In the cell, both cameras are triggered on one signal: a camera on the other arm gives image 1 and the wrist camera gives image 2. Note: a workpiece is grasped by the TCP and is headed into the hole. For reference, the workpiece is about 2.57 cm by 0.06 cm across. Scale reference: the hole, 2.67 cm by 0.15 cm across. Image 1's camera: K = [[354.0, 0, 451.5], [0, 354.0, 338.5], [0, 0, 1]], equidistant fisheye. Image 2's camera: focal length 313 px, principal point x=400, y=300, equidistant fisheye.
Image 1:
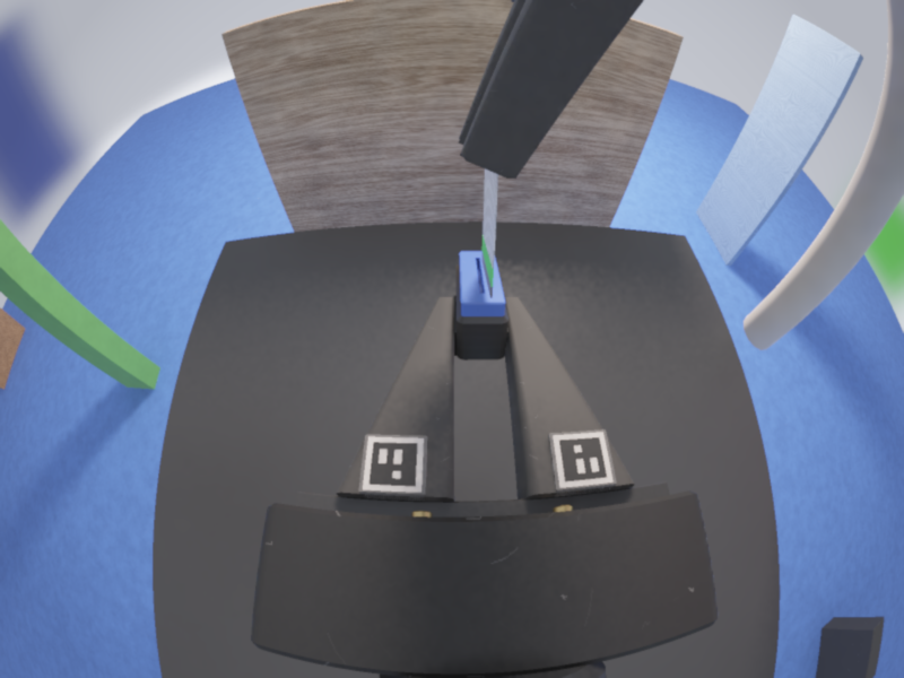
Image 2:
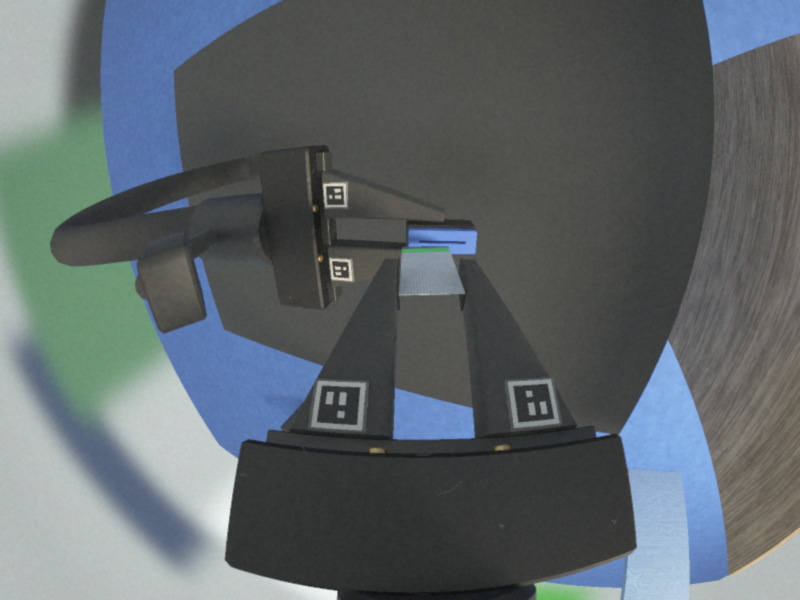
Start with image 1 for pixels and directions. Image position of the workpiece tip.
x=486, y=277
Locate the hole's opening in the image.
x=479, y=273
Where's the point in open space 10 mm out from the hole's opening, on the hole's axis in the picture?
x=480, y=248
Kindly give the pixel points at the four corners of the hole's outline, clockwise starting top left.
x=475, y=257, x=479, y=257, x=484, y=292, x=480, y=292
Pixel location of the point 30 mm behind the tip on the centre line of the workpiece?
x=490, y=188
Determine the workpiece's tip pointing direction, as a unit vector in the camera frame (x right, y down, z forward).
[0.01, 0.78, 0.62]
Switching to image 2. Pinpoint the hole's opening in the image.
x=442, y=242
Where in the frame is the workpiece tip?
x=425, y=246
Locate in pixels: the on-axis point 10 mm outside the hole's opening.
x=444, y=247
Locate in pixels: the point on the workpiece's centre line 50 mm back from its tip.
x=430, y=284
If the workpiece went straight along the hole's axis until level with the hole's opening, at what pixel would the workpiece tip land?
x=425, y=244
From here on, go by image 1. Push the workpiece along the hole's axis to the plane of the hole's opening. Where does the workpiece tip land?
x=486, y=287
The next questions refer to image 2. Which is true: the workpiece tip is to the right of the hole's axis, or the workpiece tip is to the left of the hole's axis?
Left
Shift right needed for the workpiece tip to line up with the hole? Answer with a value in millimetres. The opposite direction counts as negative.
10
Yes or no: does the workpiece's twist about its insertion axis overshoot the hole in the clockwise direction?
No
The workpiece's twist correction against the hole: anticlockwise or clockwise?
The twist correction is clockwise.
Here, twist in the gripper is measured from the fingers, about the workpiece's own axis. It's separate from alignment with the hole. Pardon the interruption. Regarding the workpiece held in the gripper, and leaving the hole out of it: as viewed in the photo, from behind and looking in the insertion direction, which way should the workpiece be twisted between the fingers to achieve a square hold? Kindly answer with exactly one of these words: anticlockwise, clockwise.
clockwise
